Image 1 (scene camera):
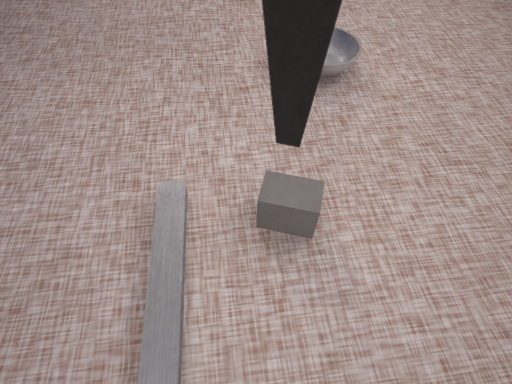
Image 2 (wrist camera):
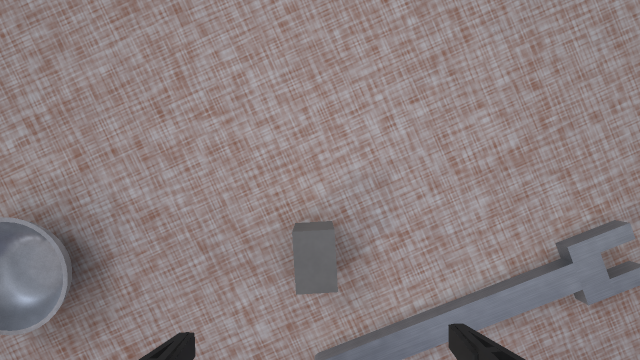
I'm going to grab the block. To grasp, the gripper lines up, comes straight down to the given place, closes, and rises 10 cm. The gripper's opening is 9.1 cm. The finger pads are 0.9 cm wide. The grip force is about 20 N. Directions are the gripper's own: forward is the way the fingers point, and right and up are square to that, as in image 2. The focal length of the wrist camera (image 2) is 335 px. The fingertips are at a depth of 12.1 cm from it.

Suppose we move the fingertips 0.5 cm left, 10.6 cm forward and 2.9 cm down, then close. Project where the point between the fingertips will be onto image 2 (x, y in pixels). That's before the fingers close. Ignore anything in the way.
[314, 300]

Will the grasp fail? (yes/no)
yes

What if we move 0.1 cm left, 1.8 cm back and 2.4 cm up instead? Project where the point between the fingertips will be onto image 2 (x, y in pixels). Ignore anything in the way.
[318, 292]

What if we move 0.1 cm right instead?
[325, 339]
